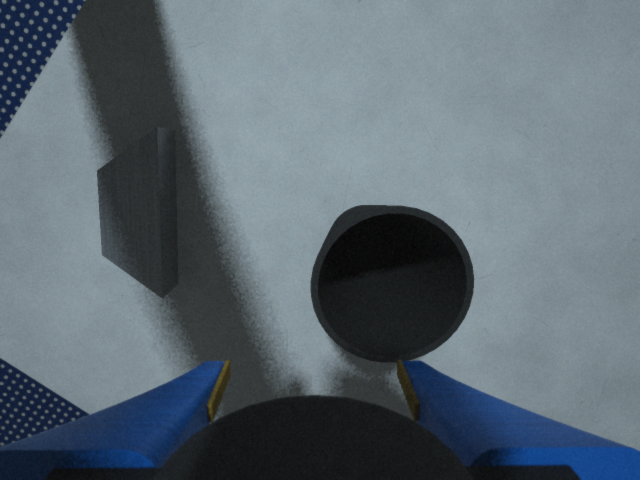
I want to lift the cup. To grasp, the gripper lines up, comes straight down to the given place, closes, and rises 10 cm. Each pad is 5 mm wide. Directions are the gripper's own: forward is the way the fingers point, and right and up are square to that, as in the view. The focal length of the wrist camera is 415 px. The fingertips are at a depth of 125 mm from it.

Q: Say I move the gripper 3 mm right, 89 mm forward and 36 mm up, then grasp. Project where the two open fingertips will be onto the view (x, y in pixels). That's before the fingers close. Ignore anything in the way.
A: (269, 210) and (370, 210)

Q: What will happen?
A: A finger hits the cup on the way in.

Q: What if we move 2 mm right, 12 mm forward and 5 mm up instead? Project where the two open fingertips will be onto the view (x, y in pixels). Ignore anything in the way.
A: (243, 333) and (396, 333)

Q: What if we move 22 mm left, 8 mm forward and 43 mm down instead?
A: (174, 472) and (321, 471)

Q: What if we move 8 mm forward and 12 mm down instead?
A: (236, 389) and (390, 388)

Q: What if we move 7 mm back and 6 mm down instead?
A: (226, 398) and (400, 398)

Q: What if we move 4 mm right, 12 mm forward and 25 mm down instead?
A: (252, 418) and (398, 418)

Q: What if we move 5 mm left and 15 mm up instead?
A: (211, 319) and (381, 319)

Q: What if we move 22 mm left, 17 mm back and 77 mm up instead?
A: (106, 87) and (329, 88)
